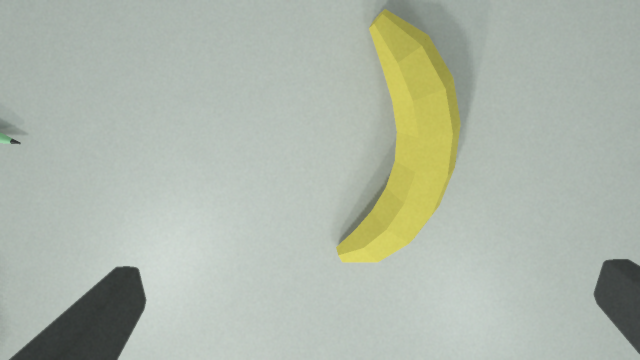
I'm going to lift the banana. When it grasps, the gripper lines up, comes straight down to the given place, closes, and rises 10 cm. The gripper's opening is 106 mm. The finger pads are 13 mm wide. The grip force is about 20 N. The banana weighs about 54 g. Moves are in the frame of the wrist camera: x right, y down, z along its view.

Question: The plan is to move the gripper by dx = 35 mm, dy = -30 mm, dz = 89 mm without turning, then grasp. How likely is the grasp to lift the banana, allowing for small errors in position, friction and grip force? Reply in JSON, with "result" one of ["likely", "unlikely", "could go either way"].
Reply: {"result": "could go either way"}
